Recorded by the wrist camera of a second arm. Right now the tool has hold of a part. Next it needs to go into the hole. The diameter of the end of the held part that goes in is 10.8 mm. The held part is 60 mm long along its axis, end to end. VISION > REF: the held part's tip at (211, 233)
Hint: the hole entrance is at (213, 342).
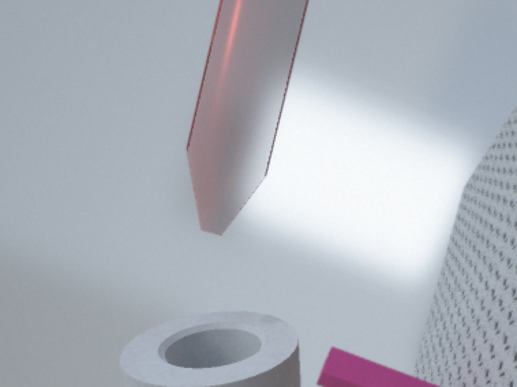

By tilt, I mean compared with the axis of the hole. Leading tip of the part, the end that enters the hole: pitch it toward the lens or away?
Away
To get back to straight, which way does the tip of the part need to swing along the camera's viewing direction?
Away from the camera
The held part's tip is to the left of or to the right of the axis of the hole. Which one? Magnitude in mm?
Right, 1 mm
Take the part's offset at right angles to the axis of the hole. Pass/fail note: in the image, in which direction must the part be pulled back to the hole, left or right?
Left
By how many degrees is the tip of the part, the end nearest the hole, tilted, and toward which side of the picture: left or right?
19° to the left
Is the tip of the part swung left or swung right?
It's swung left.
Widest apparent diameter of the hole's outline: 98 px
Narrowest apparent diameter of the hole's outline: 39 px
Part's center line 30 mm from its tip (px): (262, 12)
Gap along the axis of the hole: 16 mm
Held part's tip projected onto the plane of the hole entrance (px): (224, 339)
